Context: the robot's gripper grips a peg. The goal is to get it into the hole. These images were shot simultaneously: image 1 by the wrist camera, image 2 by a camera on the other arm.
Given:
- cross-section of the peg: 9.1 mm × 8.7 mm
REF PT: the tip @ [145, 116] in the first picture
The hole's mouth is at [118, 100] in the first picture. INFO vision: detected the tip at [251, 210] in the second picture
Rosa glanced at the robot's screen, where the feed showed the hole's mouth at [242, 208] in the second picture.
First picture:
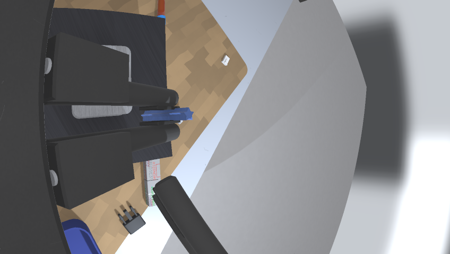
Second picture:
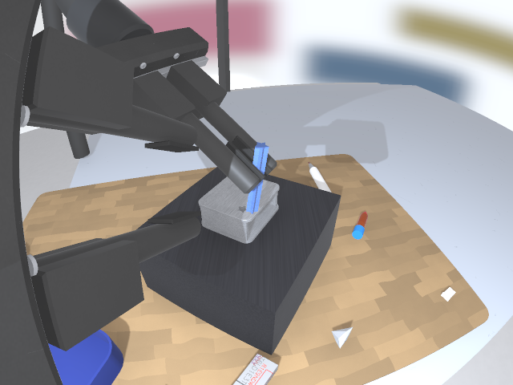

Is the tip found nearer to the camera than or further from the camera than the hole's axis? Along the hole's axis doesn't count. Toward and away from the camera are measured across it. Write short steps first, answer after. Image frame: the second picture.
The second picture: tip at [251, 210], hole at [242, 208]
The first picture: tip at [145, 116], hole at [118, 100]
Let g be the gap along the axis, d the offset away from the second picture's camera, and s the offset to the right in the second picture
s ≈ 7.6 mm
In the second picture it looks -1.3 mm out along the axis: 0.79 g + 0.61 d - 0.01 s = -1.3
In the first picture it looks 23.7 mm across the axis (down is positive): -0.99 d - 0.14 s = 23.7
Solving: g = 17.8 mm, d = -25.0 mm
Answer: Nearer
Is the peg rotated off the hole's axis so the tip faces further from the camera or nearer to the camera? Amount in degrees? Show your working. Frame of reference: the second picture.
Tip at [251, 210]
50 mm back along its center line: [260, 156]
If it were straight, that would be at [250, 152]
The difference has a component of 3.8 px nearer to the camera
At about 0.66 px/mm, that's 3.8 / 0.66 = 5.8 mm
Its back end leans asin(5.8 / 50) = 7° that way, so its tip points further from the camera
Answer: 7 degrees further
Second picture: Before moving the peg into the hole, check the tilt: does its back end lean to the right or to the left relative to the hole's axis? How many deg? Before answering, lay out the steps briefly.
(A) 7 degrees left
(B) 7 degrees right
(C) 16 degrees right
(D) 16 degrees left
Tip at [251, 210]
50 mm back along its center line: [260, 156]
If it were straight, that would be at [250, 152]
The difference has a component of 8.9 px to the right
At about 1.47 px/mm, that's 8.9 / 1.47 = 6.1 mm
Its back end leans asin(6.1 / 50) = 7° that way, so its tip points to the left
Answer: B
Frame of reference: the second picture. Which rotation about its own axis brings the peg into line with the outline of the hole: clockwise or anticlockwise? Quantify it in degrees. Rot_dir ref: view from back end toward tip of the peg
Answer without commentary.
0 degrees
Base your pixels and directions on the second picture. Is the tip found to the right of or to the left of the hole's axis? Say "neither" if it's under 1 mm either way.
Right
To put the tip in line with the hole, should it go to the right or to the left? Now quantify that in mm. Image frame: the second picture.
7.6 mm left
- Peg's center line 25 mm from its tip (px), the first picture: [160, 115]
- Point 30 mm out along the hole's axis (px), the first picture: [126, 95]
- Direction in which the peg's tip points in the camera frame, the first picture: [-0.78, -0.01, 0.63]
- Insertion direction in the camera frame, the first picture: [-0.66, 0.00, 0.75]
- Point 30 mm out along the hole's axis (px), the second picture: [241, 180]
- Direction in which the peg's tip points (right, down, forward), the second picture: [-0.13, 0.74, 0.66]
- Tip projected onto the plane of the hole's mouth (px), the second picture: [252, 227]
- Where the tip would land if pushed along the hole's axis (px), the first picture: [138, 117]
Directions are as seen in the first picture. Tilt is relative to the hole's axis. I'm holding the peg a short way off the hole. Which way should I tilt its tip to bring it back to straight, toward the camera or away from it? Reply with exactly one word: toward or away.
away
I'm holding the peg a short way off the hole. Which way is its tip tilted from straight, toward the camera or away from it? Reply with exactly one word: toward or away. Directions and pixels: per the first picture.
toward
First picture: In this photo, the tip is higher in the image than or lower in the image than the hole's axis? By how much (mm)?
21.1 mm lower
